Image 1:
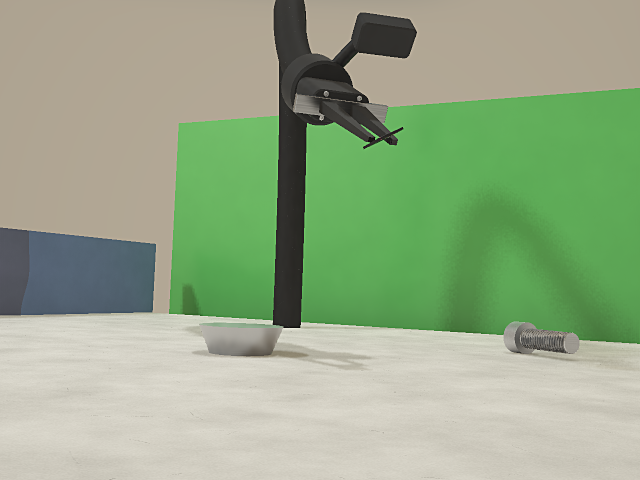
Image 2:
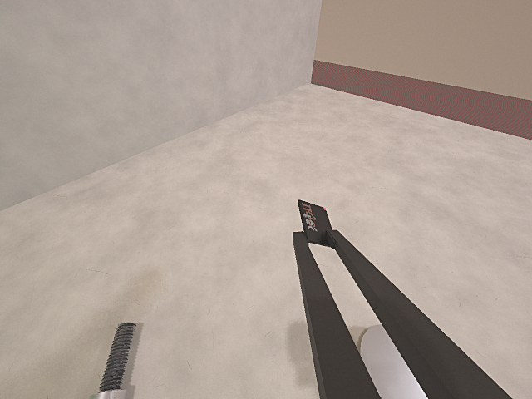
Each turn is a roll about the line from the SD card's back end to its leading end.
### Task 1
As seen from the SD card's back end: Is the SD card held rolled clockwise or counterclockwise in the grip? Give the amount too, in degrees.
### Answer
Clockwise, 28.6 degrees

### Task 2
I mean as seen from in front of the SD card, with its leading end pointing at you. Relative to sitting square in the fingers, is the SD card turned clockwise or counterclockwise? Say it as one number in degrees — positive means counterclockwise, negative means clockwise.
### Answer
28.6
